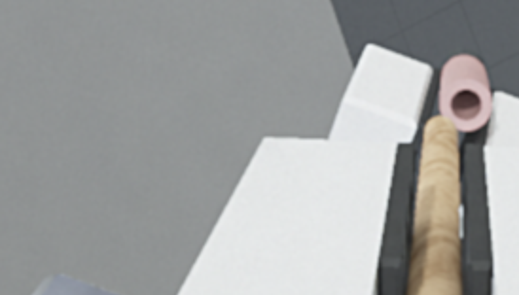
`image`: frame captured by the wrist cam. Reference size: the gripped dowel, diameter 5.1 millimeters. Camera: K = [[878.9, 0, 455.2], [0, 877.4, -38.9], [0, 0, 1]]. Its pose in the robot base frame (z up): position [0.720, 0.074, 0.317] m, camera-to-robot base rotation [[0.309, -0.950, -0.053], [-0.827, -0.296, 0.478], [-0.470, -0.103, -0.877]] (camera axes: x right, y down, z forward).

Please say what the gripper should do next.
Move the gripped dowel 4.2 mm right and 2.1 mm up in the image. Then push it straight in.
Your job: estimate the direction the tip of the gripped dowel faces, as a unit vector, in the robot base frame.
[0.00, 0.50, -0.87]
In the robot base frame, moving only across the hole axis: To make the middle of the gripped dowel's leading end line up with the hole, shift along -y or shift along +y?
-y
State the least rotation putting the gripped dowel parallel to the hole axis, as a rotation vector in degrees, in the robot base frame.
[0, 0, 0]
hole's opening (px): (466, 104)
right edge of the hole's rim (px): (482, 104)
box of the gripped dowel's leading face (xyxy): [429, 119, 452, 142]
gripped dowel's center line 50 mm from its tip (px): (436, 253)
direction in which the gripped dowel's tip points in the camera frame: [-0.01, -0.06, 1.00]
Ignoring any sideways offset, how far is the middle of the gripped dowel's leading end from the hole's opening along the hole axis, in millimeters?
Unclear from nearly end-on: about 0 to 15 mm. A side view would settle it.
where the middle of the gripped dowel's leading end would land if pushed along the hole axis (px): (441, 116)
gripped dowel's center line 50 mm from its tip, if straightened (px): (436, 253)
